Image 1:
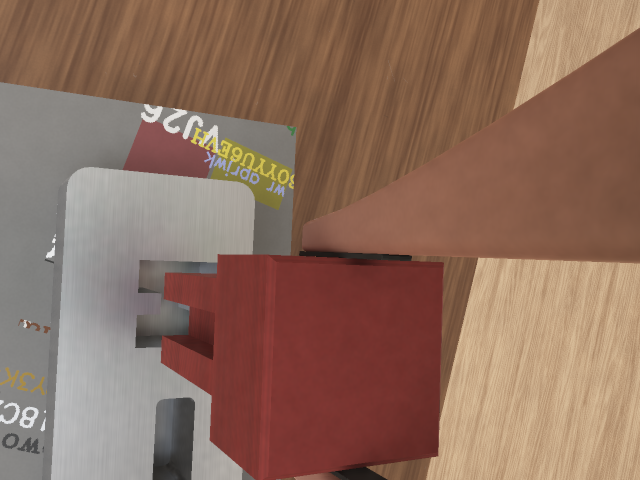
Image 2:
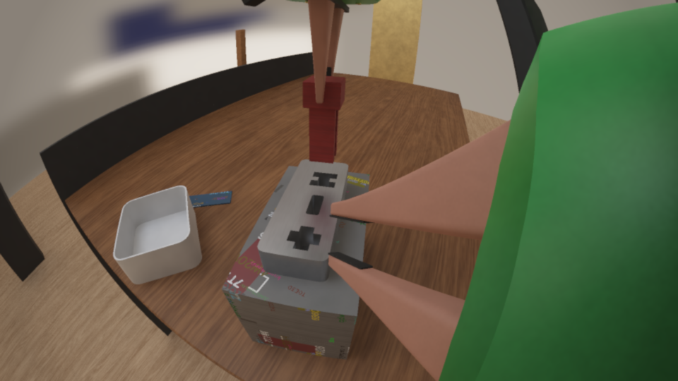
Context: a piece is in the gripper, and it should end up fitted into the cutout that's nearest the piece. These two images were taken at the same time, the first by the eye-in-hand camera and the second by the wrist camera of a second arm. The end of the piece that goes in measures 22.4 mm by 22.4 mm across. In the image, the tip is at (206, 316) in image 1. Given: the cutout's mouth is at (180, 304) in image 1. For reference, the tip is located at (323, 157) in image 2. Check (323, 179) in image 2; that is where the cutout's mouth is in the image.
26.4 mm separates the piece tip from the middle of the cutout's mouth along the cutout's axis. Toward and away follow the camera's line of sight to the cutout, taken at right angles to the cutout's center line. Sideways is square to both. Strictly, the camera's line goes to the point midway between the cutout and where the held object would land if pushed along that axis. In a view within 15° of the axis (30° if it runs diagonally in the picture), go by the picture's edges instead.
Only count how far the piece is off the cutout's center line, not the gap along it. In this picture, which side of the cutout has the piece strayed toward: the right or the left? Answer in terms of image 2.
It has strayed toward the left.
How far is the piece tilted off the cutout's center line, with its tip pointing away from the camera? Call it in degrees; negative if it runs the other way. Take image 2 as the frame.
-1
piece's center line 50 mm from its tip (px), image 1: (288, 341)
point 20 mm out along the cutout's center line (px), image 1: (201, 310)
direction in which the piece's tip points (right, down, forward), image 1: [-0.47, 0.02, 0.88]
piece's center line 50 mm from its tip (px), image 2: (324, 107)
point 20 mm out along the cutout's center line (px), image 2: (324, 162)
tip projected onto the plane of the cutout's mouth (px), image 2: (323, 179)
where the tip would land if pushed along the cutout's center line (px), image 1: (179, 307)
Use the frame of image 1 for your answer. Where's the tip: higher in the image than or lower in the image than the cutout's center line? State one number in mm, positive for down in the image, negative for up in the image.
1.1
